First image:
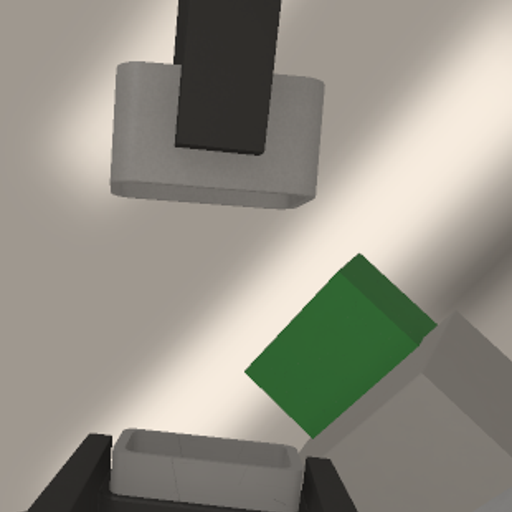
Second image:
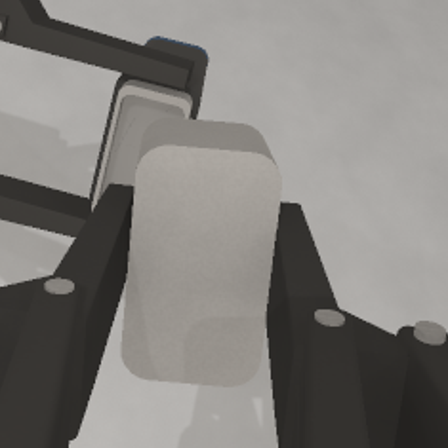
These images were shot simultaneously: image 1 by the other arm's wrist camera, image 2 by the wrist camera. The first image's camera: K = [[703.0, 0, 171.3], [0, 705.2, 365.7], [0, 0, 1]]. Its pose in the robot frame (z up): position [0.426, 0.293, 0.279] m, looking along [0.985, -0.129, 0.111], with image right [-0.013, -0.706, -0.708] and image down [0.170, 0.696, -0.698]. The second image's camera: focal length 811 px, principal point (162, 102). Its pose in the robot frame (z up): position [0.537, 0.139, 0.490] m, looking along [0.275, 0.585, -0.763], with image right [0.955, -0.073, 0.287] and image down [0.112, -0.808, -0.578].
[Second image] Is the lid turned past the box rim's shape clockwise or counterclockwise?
counterclockwise
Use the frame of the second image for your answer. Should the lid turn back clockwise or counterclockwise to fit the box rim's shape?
clockwise
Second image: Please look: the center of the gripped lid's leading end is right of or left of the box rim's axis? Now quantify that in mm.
Right, 19.5 mm
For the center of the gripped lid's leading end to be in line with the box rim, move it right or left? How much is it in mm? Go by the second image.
Left, 19.5 mm
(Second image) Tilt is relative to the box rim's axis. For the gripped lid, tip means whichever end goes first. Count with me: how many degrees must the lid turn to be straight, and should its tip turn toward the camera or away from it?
2 degrees, toward the camera.
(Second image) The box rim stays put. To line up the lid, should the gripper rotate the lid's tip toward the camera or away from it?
Rotate the tip 2° toward the camera.
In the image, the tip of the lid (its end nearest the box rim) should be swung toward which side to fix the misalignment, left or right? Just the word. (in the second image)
right
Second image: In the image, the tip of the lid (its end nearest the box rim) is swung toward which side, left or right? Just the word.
left
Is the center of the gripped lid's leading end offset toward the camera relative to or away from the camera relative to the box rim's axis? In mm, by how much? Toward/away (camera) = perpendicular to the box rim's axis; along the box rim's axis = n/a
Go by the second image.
Toward, 6.6 mm
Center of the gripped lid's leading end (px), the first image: (209, 196)
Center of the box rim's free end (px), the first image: (208, 448)
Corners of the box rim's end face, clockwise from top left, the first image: (124, 427), (295, 445), (305, 472), (110, 451)
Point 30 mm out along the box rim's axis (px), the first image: (220, 330)
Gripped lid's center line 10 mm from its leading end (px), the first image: (211, 157)
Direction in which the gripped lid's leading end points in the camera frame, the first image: [-0.06, 0.99, 0.09]
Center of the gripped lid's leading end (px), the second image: (196, 224)
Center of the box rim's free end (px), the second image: (140, 159)
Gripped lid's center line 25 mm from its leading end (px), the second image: (199, 264)
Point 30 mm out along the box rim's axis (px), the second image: (128, 188)
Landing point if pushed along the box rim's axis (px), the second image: (204, 156)
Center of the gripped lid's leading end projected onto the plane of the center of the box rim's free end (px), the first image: (187, 427)
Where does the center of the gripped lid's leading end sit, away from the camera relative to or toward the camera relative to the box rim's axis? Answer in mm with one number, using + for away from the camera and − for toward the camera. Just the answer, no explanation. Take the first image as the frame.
19.7
